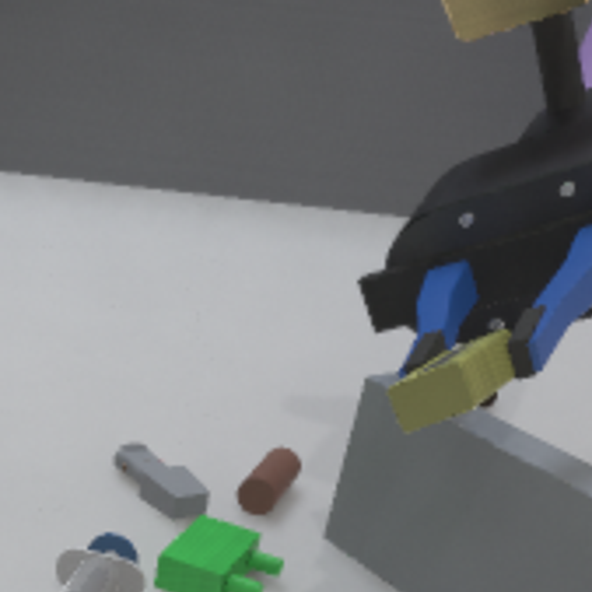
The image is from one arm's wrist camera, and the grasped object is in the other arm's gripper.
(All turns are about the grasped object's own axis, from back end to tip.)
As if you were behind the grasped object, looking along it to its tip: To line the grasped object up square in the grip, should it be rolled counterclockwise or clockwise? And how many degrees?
counterclockwise, 10 degrees

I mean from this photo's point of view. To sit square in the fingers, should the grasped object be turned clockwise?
yes

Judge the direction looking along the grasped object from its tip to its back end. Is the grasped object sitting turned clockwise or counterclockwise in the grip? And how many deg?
counterclockwise, 10 degrees

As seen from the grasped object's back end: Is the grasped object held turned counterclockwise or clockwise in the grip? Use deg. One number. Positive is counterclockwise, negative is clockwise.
-10
